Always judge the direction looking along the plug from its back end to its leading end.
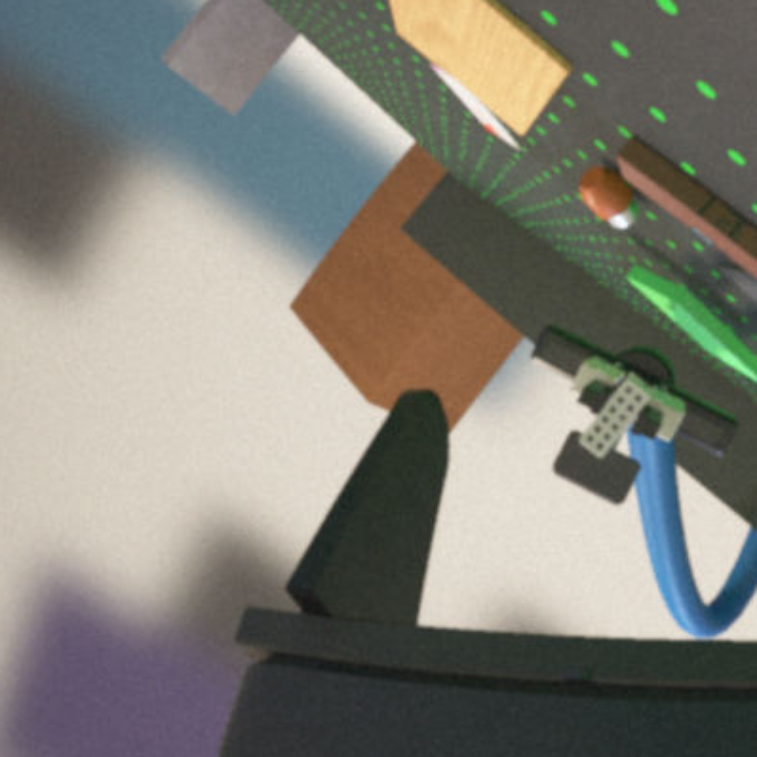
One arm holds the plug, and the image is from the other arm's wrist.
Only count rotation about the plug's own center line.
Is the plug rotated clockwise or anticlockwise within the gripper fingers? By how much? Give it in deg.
anticlockwise, 11.8°
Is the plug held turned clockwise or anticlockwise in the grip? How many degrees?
anticlockwise, 11.8°
